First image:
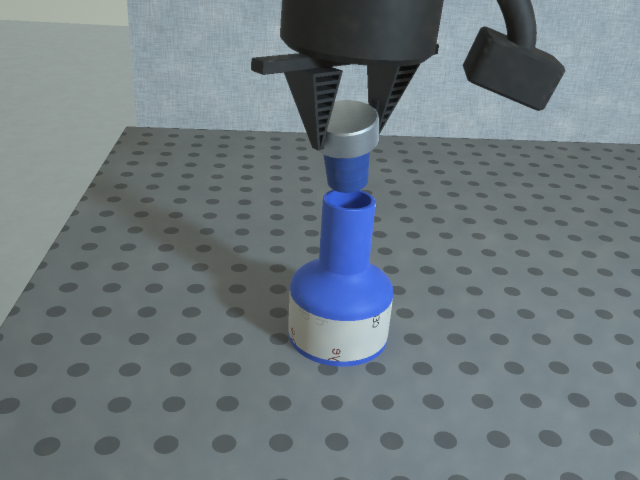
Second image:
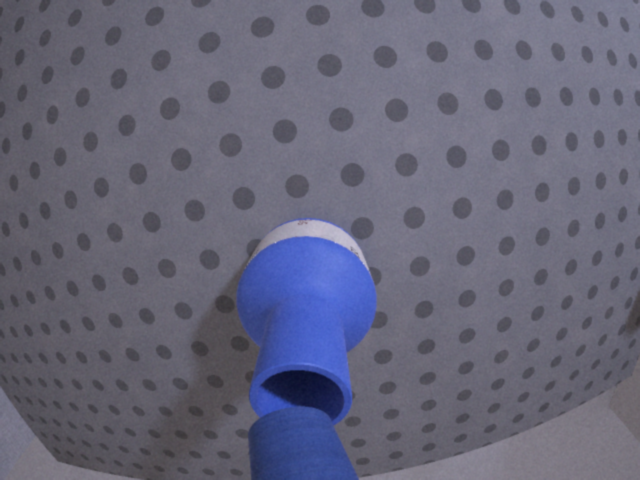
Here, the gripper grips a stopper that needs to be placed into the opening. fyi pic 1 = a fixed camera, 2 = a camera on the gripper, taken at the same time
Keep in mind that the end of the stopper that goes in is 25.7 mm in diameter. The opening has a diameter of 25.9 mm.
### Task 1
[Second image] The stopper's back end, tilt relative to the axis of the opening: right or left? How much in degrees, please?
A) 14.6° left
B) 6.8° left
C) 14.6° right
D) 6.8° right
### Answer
C
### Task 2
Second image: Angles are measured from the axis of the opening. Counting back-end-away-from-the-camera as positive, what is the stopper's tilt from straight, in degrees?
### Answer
3.9 degrees
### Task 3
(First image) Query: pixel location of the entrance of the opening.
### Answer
(349, 198)
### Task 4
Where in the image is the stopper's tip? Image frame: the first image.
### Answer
(347, 180)
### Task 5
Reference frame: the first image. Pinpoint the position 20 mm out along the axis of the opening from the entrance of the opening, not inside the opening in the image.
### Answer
(352, 166)
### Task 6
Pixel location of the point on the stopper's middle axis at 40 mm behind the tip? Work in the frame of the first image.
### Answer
(344, 119)
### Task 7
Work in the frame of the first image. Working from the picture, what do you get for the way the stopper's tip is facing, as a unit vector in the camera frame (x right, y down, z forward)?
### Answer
[0.06, 0.75, 0.66]
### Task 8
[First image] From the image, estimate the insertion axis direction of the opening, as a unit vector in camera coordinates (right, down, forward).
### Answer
[-0.06, 0.88, 0.46]
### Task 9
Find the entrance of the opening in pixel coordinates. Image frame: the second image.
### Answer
(300, 402)
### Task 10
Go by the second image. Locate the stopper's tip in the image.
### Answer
(290, 432)
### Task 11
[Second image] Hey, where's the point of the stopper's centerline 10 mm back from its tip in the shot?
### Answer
(298, 462)
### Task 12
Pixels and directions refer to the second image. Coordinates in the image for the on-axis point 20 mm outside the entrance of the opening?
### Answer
(297, 456)
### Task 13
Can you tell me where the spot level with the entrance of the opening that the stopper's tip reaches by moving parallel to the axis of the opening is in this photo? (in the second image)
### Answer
(292, 406)
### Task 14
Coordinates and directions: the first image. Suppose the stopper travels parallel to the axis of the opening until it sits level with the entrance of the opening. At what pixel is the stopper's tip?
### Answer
(346, 196)
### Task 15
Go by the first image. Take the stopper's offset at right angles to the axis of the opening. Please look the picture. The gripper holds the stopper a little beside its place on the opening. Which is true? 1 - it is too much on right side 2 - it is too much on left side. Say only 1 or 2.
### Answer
2
